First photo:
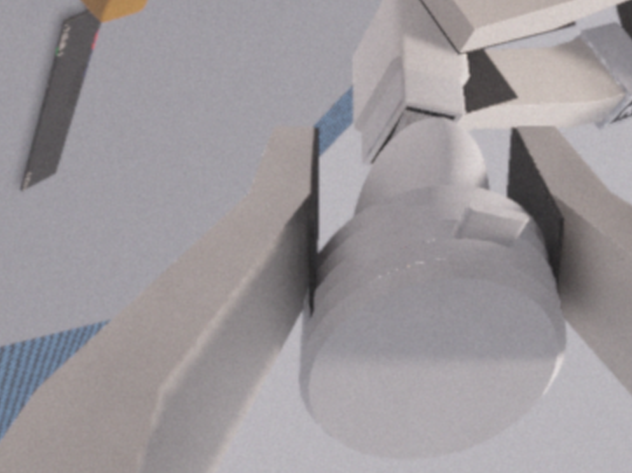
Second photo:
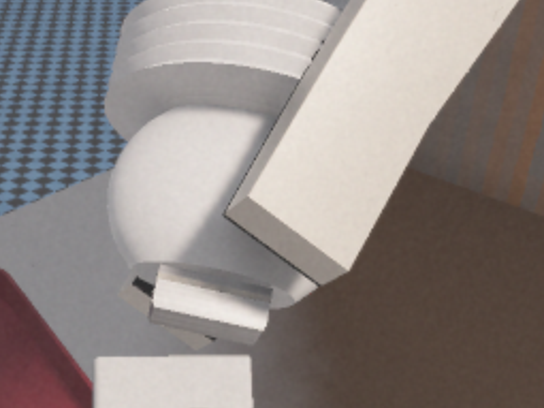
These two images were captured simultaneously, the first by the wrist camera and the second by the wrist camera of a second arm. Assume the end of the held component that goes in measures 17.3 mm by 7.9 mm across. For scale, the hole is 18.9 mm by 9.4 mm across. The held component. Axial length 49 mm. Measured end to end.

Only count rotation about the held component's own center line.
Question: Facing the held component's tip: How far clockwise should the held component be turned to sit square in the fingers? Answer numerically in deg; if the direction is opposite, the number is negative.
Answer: 17
